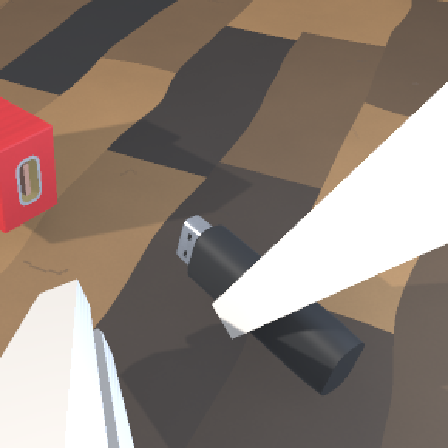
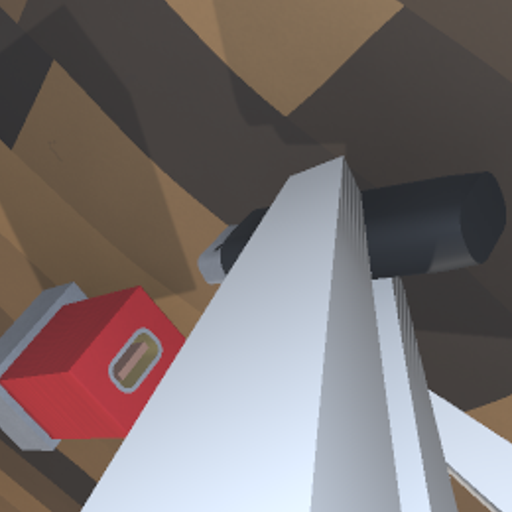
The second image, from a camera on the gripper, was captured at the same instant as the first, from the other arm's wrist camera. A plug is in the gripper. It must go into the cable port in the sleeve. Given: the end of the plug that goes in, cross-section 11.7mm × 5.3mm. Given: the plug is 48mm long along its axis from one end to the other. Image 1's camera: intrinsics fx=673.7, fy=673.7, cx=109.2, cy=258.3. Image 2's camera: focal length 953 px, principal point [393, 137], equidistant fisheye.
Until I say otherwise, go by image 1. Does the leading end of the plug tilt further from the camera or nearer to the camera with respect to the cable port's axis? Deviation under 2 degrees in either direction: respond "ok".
further
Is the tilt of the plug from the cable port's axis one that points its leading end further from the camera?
yes
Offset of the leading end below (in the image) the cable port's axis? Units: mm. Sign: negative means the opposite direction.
-8.9
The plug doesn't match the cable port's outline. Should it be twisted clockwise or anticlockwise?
anticlockwise
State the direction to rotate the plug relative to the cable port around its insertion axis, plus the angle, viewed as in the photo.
counterclockwise, 6°
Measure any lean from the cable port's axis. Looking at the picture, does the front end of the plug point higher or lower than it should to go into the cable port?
higher
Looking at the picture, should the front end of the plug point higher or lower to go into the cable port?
lower
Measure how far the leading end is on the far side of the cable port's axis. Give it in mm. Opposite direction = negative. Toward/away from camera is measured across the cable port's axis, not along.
13.5
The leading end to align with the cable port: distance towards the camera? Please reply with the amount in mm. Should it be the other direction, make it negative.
13.5
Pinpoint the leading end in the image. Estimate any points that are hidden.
[187, 235]
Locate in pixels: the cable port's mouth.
[29, 181]
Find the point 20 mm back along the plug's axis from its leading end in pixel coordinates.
[245, 285]
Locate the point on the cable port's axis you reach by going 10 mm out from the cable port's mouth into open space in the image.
[55, 197]
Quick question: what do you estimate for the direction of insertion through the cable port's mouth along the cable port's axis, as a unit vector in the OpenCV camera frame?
[-0.71, -0.47, 0.53]
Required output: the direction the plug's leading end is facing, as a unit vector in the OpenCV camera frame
[-0.59, -0.59, 0.56]
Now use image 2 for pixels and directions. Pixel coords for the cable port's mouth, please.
[135, 360]
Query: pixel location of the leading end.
[220, 254]
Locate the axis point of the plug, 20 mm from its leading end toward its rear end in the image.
[317, 241]
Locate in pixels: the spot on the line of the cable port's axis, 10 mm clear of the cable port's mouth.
[163, 356]
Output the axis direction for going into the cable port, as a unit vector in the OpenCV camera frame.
[-0.74, 0.26, 0.63]
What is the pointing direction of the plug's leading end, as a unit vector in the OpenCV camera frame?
[-0.84, 0.17, 0.52]
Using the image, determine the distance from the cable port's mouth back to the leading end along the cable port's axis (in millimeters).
40.1
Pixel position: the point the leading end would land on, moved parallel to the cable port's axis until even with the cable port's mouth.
[96, 288]
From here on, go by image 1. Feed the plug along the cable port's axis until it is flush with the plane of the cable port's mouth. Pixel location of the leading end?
[74, 169]
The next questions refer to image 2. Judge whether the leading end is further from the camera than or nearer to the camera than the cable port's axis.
nearer
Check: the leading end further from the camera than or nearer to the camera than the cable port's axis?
nearer
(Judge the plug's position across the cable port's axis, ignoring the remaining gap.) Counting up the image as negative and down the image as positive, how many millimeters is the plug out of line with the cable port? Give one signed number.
-15.3 mm
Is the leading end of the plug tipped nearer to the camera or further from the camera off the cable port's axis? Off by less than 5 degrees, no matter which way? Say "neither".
nearer
